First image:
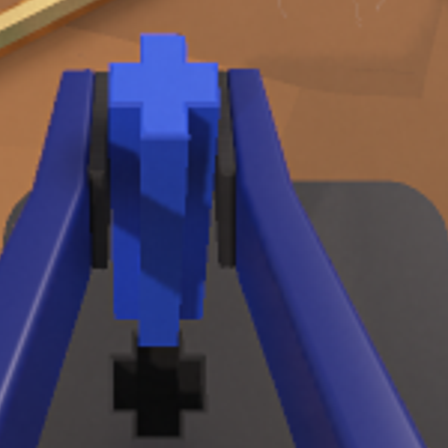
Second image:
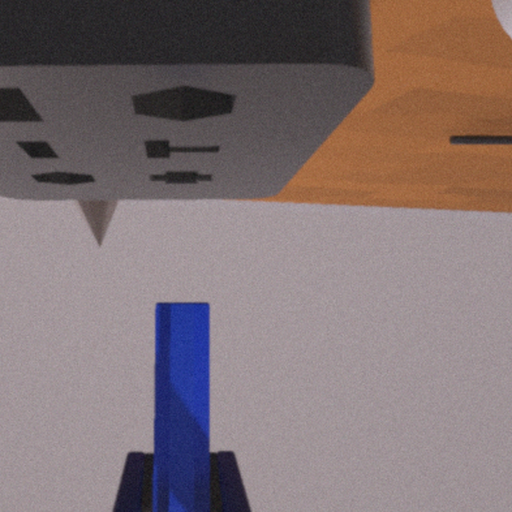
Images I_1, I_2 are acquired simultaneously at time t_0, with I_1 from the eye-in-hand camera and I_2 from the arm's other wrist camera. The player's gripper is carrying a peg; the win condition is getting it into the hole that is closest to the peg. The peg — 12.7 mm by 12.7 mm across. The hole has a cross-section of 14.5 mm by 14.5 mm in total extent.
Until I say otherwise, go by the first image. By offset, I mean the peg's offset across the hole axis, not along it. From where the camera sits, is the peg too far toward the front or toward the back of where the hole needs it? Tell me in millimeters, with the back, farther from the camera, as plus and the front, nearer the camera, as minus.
+0.9 mm
